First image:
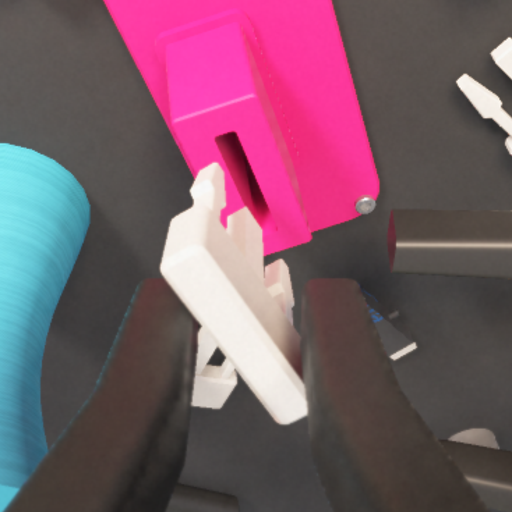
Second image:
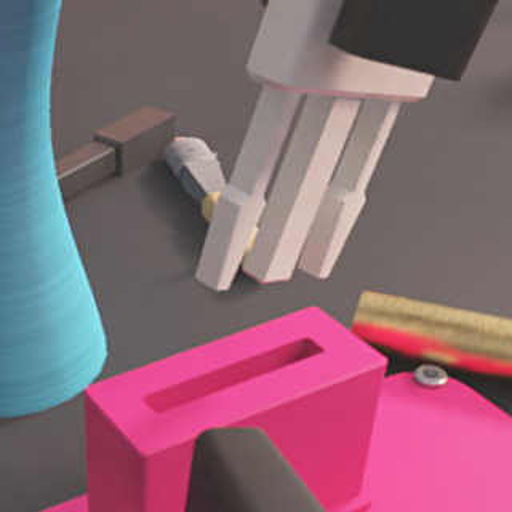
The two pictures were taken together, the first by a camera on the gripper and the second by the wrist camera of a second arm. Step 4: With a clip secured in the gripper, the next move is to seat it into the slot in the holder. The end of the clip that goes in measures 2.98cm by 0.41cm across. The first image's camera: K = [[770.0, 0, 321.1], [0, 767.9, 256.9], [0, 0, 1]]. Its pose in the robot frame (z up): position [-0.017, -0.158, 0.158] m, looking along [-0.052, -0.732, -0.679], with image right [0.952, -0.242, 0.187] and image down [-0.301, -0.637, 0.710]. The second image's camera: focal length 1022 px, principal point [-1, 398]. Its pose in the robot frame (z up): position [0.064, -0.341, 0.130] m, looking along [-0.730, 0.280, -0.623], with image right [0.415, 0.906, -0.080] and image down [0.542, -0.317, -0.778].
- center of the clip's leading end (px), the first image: [245, 222]
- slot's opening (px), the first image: [248, 187]
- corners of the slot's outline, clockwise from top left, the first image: [213, 137], [235, 129], [278, 231], [259, 237]
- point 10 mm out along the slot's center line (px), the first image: [254, 219]
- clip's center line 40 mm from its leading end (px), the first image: [243, 332]
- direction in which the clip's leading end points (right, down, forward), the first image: [-0.08, -0.45, 0.89]
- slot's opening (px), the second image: [235, 373]
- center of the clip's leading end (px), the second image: [264, 276]
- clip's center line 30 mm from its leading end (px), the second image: [347, 67]
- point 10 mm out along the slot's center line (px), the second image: [239, 319]
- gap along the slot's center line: 15 mm
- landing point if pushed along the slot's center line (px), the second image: [256, 360]
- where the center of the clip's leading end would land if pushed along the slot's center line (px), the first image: [236, 173]
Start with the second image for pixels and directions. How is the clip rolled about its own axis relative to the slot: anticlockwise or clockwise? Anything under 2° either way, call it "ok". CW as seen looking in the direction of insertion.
anticlockwise
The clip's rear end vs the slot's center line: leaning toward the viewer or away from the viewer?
away
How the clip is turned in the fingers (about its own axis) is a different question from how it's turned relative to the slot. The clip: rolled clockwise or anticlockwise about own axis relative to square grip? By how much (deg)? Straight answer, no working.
anticlockwise, 31.9°
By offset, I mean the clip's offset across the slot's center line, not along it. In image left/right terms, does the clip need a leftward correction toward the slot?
Yes
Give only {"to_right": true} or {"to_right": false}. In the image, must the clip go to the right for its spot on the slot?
{"to_right": false}
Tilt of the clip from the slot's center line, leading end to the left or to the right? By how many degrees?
left, 15.3°
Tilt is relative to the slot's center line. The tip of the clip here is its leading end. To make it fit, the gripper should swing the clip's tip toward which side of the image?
Right
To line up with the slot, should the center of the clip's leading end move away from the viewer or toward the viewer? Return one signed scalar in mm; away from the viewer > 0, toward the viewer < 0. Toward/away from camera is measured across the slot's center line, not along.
-4
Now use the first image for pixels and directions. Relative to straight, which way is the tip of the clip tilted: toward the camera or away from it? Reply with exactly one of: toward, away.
away
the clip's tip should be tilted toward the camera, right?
yes
